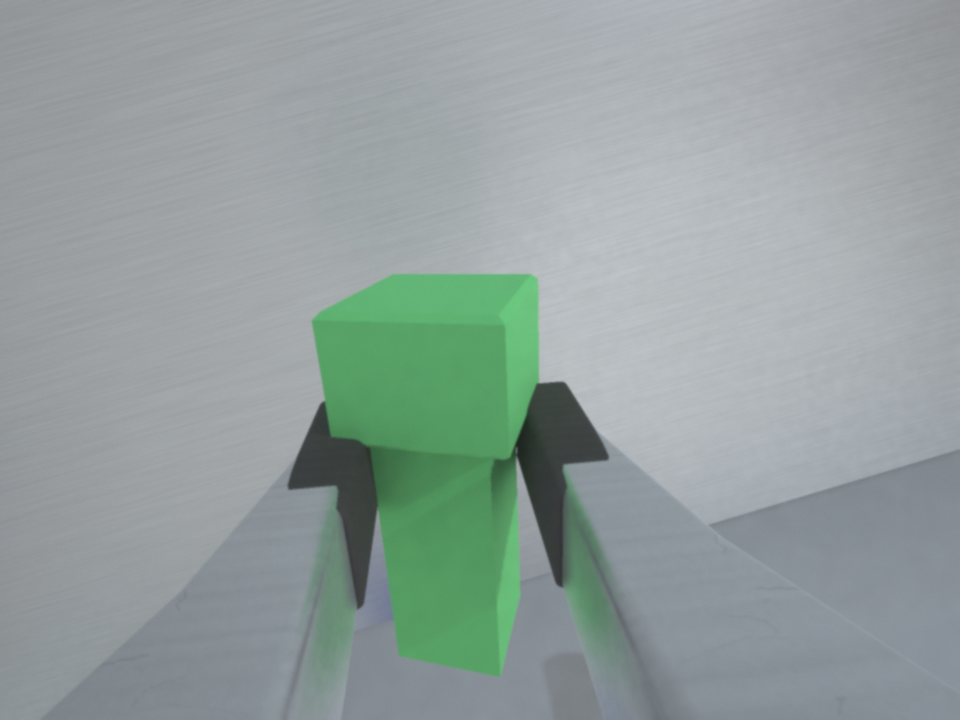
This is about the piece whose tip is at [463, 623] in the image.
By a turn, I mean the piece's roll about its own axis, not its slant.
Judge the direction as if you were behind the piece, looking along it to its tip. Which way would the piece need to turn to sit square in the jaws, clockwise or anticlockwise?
anticlockwise
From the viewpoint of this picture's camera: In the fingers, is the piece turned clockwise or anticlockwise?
clockwise
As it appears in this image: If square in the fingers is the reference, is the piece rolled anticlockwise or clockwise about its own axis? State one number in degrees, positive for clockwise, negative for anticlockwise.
20
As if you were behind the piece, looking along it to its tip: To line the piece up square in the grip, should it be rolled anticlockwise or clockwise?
anticlockwise
